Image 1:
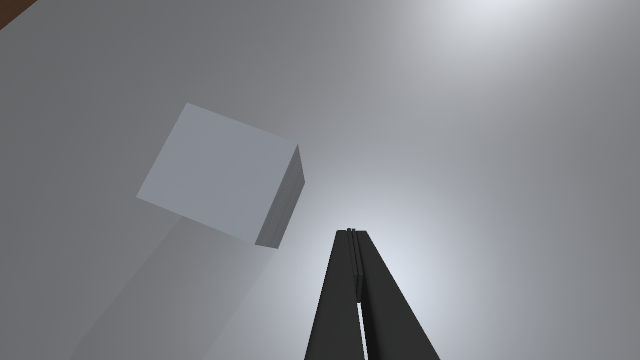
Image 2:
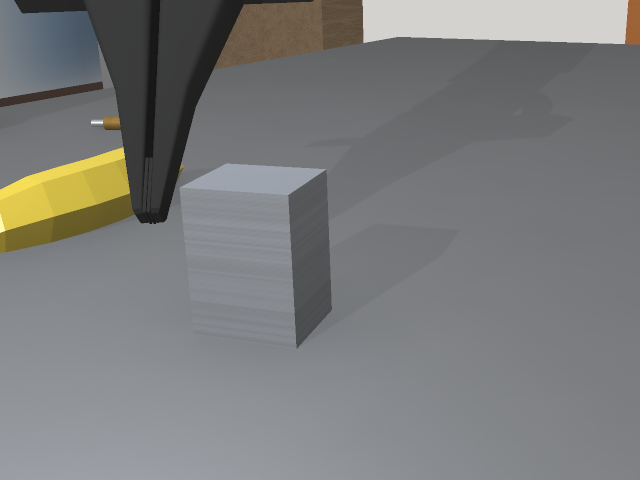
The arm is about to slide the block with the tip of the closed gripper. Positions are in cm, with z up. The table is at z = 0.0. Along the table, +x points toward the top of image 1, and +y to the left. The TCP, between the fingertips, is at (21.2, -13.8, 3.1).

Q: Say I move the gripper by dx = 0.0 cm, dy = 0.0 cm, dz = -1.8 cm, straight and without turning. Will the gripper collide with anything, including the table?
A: No

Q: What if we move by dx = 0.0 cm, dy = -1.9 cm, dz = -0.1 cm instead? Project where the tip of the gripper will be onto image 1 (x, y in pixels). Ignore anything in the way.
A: (409, 241)

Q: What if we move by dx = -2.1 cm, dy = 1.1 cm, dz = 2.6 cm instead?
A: (313, 331)

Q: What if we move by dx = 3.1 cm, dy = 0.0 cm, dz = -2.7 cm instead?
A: (342, 170)

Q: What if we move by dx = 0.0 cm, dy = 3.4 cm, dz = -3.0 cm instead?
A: (261, 244)

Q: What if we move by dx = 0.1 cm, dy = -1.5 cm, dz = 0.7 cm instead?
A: (403, 235)

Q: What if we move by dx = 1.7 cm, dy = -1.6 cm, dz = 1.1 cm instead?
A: (406, 180)

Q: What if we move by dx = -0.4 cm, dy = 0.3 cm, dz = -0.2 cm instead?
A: (341, 253)
